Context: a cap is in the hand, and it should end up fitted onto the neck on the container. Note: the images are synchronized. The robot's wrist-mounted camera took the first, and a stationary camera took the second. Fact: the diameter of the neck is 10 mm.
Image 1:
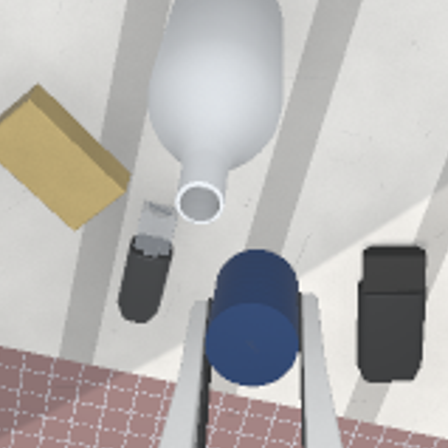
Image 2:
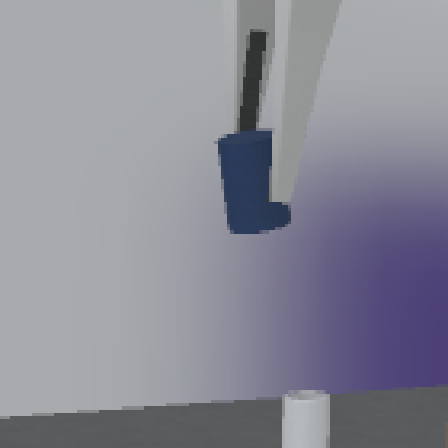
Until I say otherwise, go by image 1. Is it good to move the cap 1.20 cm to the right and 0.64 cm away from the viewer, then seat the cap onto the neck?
No. That move goes the wrong way. Tilt the cap's tail end 10° away from the viewer, pivoting on its leading end. Move the cap 1.20 cm to the left and 0.64 cm away from the viewer. Then guide it straight on.
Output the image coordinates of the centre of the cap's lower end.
(257, 286)
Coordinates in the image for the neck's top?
(199, 203)
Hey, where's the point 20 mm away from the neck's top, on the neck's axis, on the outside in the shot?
(191, 259)
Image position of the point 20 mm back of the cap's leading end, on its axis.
(251, 344)
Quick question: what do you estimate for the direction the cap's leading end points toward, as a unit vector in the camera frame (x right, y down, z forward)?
[0.03, -0.35, 0.94]
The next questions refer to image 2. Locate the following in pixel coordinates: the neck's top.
(306, 395)
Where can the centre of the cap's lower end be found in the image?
(260, 225)
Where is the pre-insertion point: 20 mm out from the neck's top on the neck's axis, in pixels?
(308, 303)
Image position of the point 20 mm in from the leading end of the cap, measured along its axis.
(248, 137)
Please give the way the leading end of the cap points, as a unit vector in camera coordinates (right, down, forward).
[0.11, 0.99, 0.11]
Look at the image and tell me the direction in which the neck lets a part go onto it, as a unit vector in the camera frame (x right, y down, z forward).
[-0.02, 1.00, -0.02]
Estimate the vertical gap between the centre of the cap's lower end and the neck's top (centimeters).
3.57 cm
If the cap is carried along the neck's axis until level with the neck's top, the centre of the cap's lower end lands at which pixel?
(257, 388)
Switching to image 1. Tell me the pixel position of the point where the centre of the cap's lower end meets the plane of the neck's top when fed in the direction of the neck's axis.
(261, 182)
